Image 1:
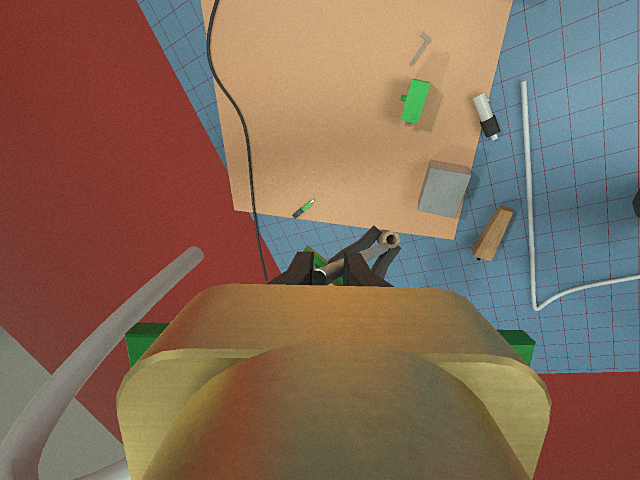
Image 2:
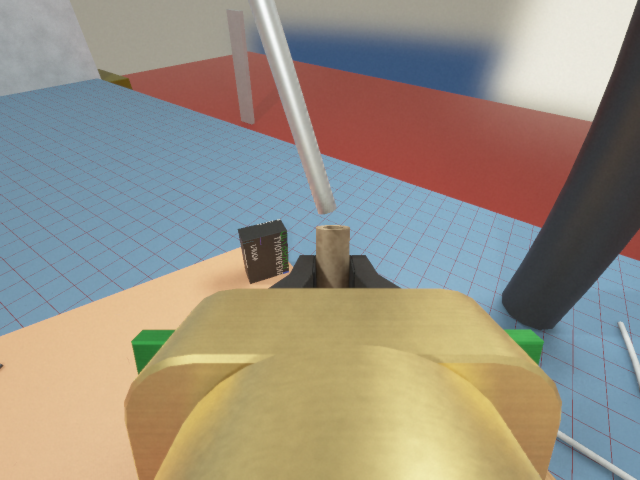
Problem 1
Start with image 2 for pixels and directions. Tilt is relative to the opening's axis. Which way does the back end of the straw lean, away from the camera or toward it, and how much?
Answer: Toward the camera, 14.0 degrees.
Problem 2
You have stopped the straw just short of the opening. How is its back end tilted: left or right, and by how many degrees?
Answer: Left, 16.5°
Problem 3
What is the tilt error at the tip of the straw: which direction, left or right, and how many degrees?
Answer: Right, 16.5°
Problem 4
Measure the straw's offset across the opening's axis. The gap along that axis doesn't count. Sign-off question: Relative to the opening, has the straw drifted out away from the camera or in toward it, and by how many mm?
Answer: In toward the camera, 9 mm
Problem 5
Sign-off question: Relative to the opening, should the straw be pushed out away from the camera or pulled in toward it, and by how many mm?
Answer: Out away from the camera, 9 mm
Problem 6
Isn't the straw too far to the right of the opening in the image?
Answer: No
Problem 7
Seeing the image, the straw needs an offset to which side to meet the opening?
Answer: The right
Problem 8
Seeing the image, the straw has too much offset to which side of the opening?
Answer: The left
